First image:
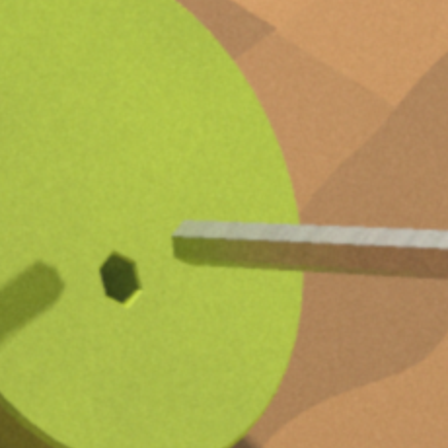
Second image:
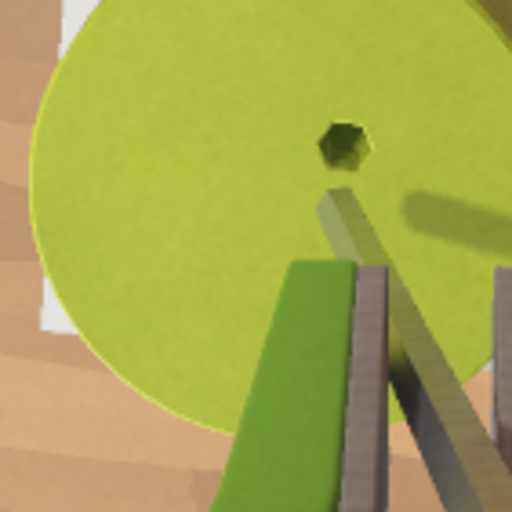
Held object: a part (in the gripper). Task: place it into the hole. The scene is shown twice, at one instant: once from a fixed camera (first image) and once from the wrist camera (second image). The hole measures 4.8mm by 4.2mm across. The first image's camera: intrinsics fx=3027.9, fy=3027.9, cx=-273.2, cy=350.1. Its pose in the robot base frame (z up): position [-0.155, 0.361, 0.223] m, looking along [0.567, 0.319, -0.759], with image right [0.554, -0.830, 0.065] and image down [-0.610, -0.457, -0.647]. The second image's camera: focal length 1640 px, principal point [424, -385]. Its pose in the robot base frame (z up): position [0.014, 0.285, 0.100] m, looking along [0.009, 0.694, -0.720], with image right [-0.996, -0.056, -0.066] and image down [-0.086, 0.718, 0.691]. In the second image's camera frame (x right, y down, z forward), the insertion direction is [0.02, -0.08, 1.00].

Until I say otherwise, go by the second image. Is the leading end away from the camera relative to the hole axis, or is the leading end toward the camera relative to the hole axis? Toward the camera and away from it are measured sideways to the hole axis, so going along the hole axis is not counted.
away
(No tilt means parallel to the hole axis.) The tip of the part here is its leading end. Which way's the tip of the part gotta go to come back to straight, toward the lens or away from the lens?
Toward
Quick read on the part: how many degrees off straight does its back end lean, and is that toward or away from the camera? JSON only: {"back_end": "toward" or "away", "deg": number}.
{"back_end": "toward", "deg": 13}
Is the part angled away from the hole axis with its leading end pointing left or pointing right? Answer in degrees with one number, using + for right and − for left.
-8
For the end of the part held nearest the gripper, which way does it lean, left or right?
right
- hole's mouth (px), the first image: [120, 279]
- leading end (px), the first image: [184, 242]
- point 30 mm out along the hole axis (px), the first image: [376, 192]
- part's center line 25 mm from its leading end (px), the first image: [414, 253]
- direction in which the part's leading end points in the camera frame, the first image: [-0.60, -0.06, 0.80]
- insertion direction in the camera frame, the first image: [-0.58, 0.21, 0.79]
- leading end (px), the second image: [338, 208]
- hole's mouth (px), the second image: [345, 147]
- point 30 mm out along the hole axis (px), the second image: [317, 319]
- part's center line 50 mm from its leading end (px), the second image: [443, 420]
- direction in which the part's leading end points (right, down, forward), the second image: [-0.16, 0.13, 0.98]
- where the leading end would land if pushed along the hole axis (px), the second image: [345, 162]
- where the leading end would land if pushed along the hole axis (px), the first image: [111, 267]
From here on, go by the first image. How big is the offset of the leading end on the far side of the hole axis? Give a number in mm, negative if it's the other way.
-1
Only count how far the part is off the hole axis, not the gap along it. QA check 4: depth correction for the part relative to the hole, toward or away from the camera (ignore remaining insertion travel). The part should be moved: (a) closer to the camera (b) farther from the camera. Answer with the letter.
b
